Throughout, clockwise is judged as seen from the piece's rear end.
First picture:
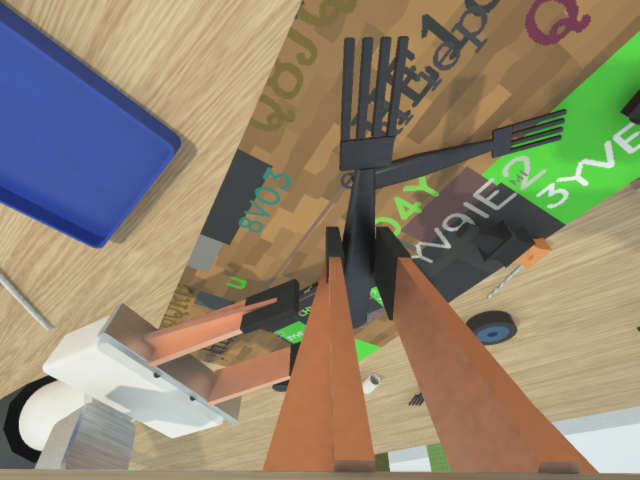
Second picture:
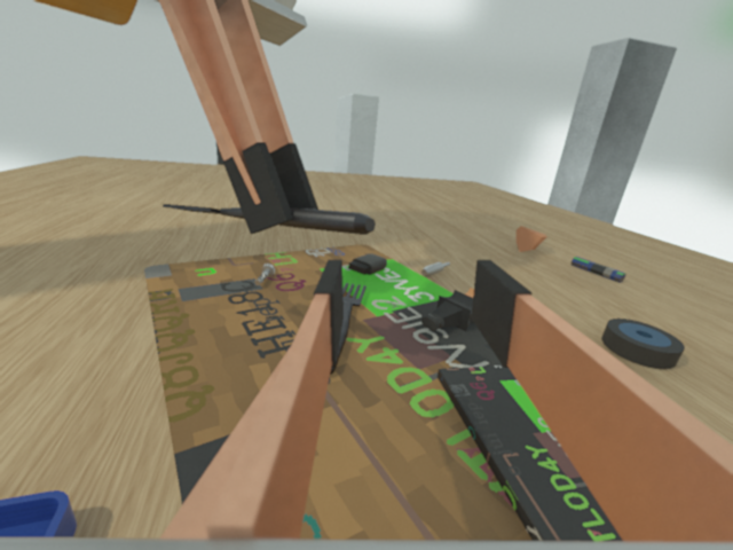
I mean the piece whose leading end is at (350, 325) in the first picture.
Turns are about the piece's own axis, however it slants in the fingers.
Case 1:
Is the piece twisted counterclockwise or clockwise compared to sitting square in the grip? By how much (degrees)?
Counterclockwise, 16°
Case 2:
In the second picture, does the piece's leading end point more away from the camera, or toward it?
Toward
